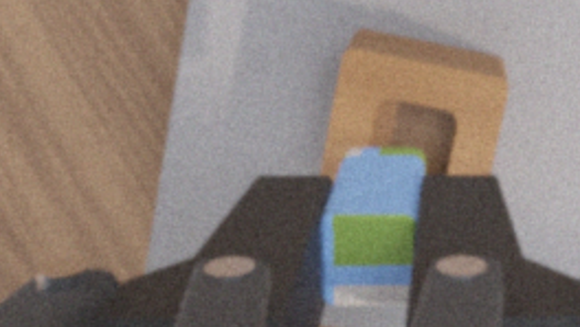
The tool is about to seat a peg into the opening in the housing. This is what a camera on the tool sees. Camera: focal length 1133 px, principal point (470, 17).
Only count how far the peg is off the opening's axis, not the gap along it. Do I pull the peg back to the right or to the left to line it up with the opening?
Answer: right

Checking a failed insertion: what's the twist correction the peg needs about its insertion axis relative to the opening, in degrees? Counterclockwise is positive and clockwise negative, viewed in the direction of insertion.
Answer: -12°

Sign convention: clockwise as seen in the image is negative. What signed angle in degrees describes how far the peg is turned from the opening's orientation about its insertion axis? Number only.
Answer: 12

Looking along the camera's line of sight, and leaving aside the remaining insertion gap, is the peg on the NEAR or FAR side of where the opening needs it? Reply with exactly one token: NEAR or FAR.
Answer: FAR
